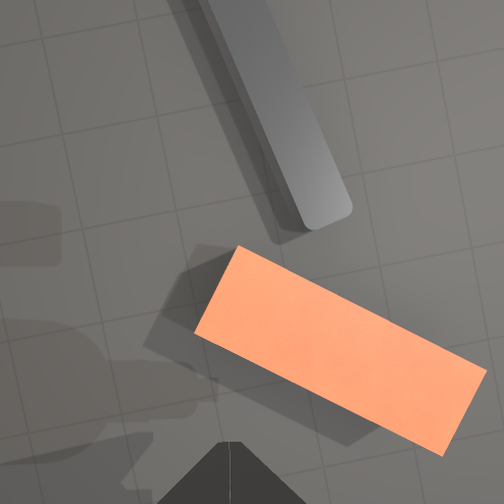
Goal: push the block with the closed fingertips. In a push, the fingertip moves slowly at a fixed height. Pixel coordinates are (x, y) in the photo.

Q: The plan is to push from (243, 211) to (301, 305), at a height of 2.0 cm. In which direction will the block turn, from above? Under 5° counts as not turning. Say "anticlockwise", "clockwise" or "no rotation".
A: anticlockwise
